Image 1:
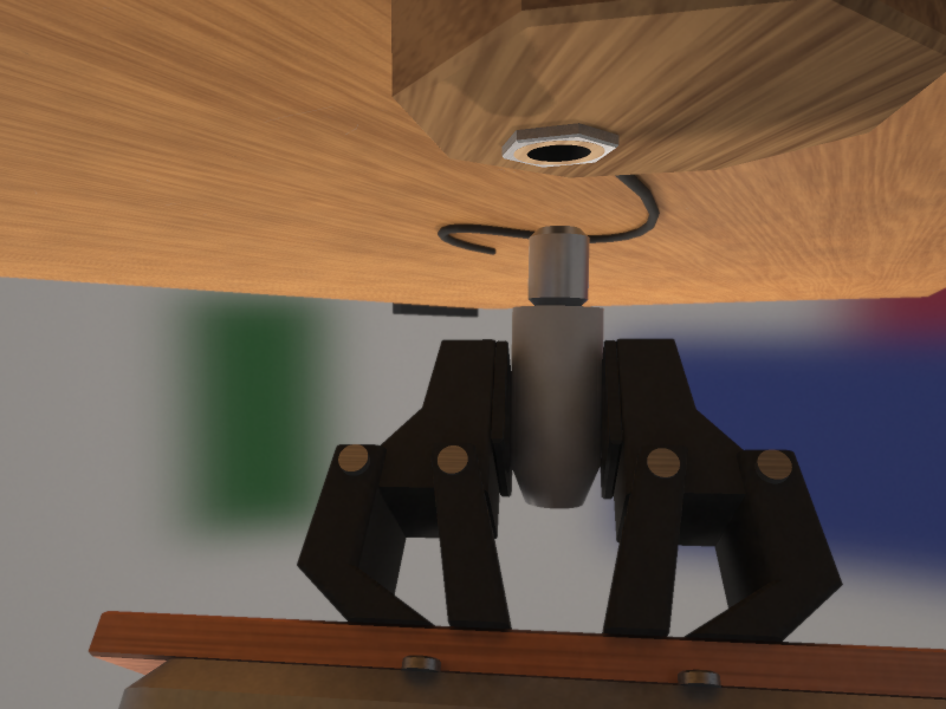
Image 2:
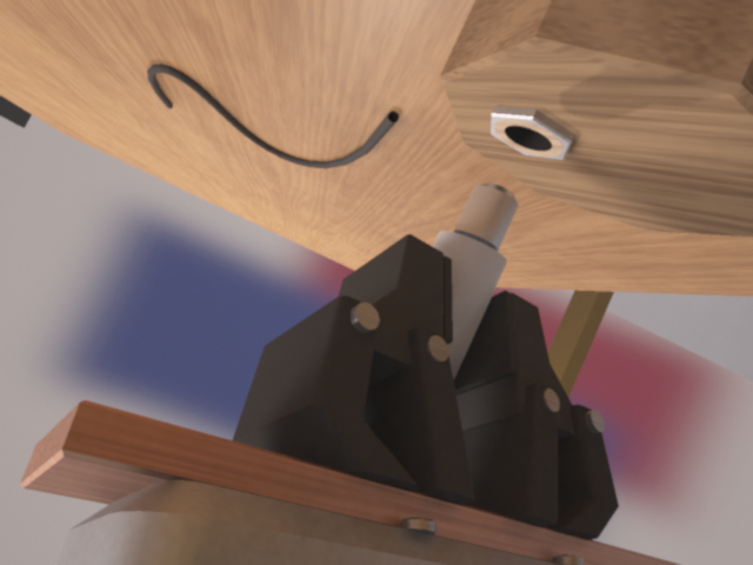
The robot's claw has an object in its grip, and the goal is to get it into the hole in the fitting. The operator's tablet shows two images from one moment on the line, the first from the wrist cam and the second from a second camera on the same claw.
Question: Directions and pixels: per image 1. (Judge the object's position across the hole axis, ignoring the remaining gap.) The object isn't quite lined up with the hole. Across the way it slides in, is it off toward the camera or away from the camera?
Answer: away

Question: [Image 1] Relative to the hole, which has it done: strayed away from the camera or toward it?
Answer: away

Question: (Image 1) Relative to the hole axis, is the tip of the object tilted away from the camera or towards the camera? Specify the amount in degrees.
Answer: 1° away

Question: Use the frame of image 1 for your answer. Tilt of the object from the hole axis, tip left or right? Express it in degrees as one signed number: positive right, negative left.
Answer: +1
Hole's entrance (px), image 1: (558, 153)
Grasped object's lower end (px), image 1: (559, 229)
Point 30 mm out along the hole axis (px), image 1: (559, 326)
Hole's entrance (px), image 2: (528, 138)
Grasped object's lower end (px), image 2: (498, 190)
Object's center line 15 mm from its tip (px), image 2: (470, 251)
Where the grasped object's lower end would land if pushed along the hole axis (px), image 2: (522, 139)
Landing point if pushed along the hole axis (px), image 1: (559, 156)
